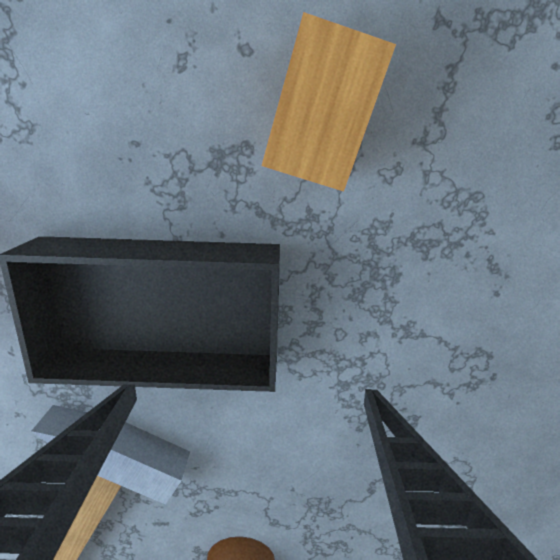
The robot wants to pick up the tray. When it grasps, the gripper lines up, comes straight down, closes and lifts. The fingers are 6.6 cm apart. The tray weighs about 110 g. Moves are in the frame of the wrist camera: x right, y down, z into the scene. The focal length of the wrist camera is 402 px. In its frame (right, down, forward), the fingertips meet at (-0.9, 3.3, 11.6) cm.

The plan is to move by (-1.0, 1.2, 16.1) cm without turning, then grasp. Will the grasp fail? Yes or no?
No
